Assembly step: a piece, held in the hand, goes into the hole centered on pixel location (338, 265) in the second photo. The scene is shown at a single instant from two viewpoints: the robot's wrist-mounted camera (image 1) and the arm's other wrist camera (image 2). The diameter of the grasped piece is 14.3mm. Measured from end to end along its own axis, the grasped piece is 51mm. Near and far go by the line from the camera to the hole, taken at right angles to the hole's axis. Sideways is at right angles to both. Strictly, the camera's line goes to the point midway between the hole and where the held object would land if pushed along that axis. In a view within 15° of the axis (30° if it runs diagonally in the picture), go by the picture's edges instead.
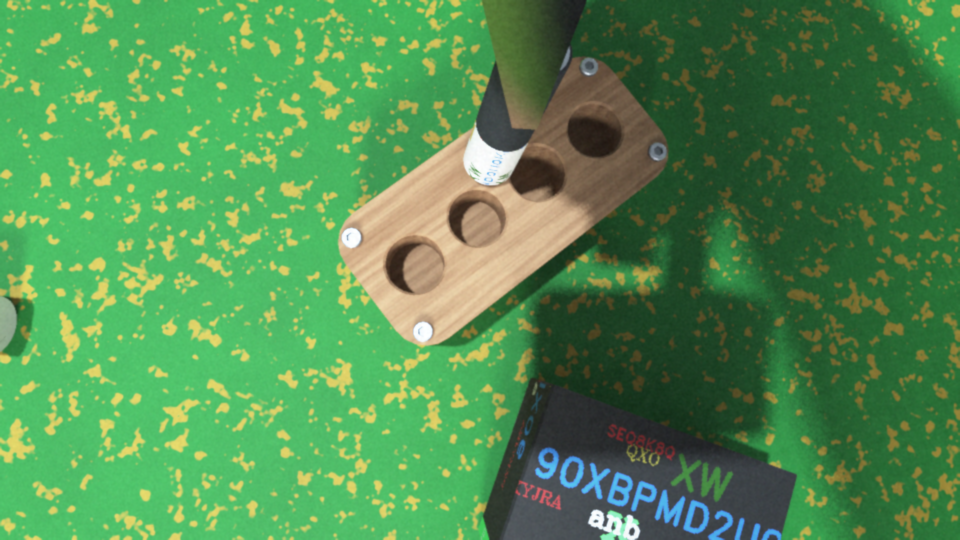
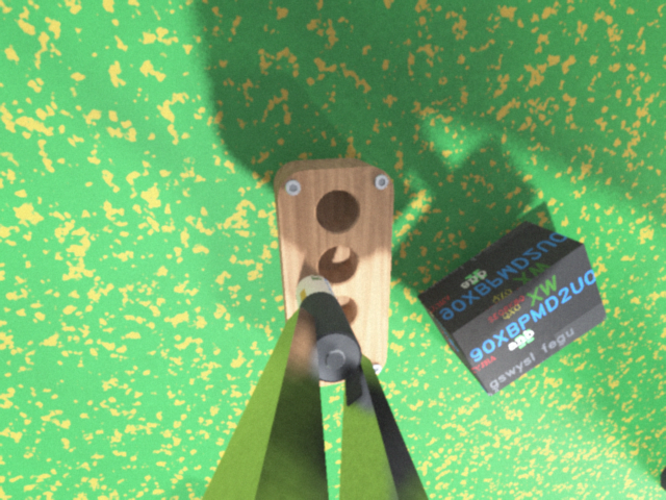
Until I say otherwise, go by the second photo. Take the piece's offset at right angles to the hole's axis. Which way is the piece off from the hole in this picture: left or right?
left

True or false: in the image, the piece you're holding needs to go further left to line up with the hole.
False

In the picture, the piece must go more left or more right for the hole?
More right

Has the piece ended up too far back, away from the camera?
Yes

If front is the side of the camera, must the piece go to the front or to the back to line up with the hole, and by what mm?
To the front, 6 mm.

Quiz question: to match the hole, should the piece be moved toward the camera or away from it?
Toward it

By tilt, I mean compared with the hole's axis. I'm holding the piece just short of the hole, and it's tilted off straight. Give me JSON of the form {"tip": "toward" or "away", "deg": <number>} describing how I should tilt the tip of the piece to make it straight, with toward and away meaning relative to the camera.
{"tip": "toward", "deg": 10}

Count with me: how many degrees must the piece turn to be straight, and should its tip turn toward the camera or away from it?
10 degrees, toward the camera.

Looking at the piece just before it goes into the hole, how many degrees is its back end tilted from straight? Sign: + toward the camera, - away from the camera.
+10°
